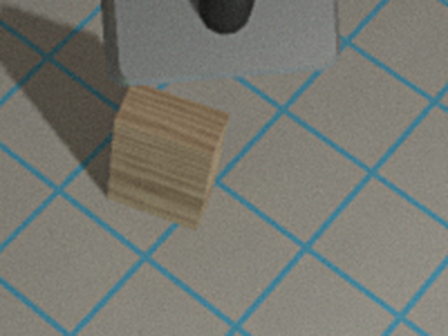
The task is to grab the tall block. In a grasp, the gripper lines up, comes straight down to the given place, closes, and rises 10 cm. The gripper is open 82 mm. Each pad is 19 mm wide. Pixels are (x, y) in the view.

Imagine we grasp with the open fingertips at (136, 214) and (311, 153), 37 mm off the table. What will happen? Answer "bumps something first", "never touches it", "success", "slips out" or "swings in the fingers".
slips out
